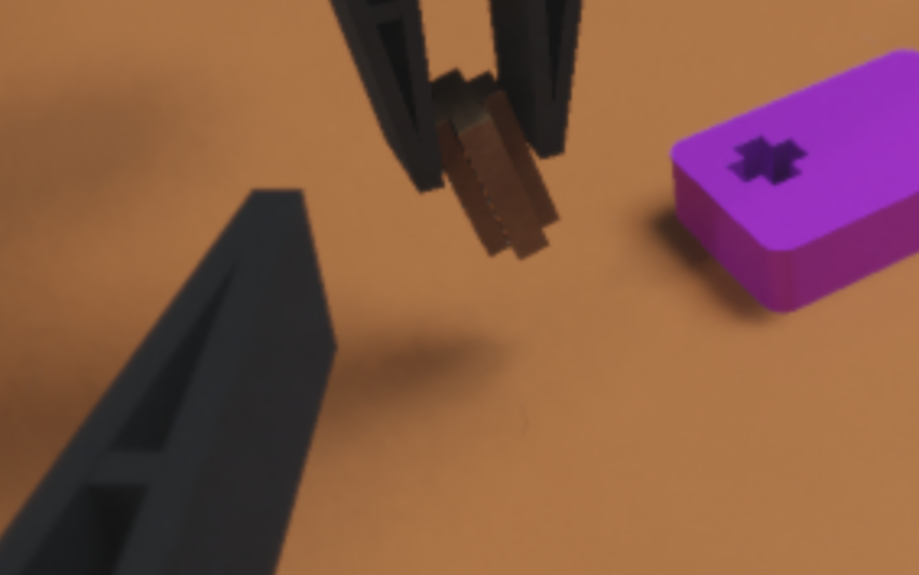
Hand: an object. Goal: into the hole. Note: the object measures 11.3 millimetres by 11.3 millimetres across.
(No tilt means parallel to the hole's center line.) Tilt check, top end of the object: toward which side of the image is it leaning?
Left
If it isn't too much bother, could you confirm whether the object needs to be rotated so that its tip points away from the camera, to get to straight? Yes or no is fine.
No
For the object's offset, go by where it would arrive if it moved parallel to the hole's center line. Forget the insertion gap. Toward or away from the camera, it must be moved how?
Away from the camera
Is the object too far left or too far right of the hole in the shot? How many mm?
Left, 37.6 mm
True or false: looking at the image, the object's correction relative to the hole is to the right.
True
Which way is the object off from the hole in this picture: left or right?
left
